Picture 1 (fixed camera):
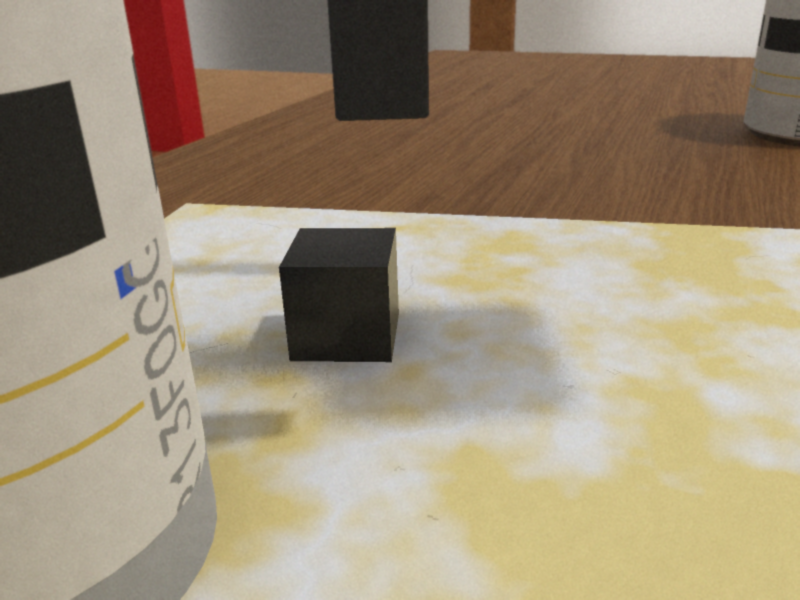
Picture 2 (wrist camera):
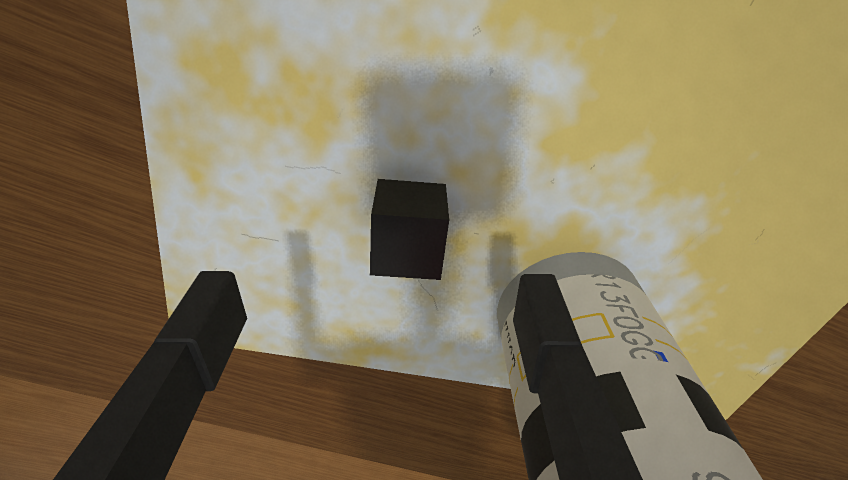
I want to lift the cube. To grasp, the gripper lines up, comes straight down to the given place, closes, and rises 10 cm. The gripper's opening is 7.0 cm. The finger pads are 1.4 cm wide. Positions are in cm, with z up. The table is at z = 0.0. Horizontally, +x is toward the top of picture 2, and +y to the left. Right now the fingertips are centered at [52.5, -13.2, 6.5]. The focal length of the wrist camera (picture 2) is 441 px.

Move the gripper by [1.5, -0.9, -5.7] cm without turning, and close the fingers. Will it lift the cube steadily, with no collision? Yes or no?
No

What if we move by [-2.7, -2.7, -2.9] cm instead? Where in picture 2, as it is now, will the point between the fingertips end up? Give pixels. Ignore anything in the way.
[468, 300]

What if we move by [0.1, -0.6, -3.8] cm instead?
[408, 217]
